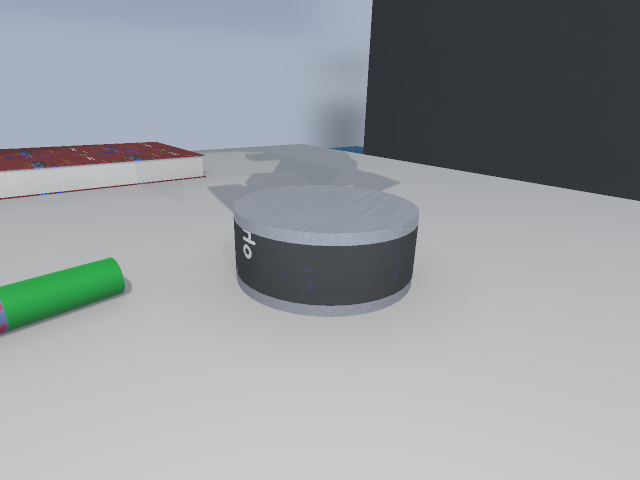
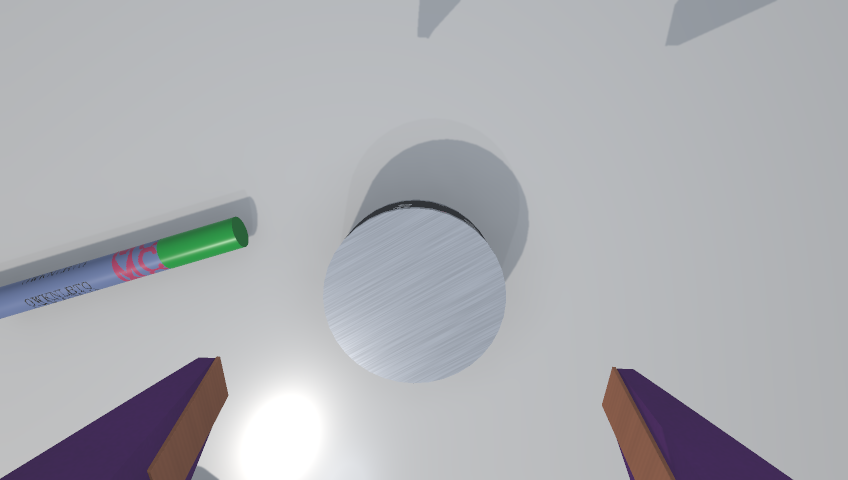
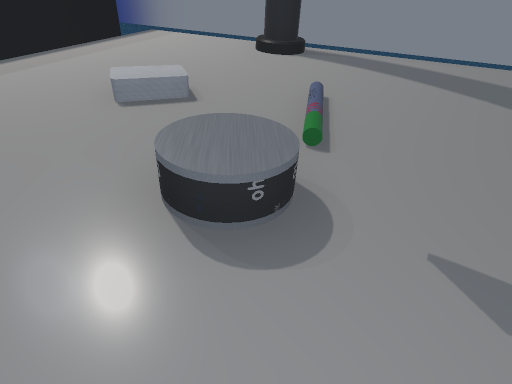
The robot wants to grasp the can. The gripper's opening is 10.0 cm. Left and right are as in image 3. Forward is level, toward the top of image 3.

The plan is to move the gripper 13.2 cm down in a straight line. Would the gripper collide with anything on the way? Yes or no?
Yes
